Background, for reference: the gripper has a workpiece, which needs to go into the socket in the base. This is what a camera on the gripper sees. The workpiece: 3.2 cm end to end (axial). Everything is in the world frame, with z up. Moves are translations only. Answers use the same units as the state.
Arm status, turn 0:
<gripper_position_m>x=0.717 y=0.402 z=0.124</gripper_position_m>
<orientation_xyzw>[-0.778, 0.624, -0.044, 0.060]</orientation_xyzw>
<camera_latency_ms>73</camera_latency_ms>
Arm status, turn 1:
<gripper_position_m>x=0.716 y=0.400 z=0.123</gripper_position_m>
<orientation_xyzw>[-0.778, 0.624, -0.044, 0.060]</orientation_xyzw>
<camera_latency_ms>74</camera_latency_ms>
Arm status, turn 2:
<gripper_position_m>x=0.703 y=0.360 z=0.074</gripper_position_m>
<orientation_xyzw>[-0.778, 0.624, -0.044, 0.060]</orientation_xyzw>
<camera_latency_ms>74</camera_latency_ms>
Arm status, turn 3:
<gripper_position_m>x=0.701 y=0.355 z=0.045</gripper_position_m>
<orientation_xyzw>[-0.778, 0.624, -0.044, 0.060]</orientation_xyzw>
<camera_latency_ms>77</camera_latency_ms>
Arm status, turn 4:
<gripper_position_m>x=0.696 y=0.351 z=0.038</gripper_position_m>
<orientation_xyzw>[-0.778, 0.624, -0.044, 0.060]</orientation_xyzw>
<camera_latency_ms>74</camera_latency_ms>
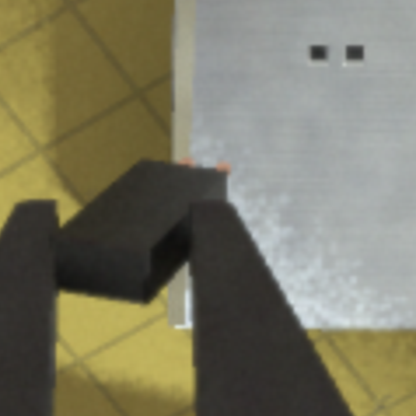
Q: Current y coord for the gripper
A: 0.351 m
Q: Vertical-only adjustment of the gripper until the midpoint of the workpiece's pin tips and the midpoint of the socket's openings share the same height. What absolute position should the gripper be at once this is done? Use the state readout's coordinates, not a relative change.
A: x=0.696 y=0.351 z=0.029
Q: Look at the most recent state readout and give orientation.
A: [-0.778, 0.624, -0.044, 0.060]
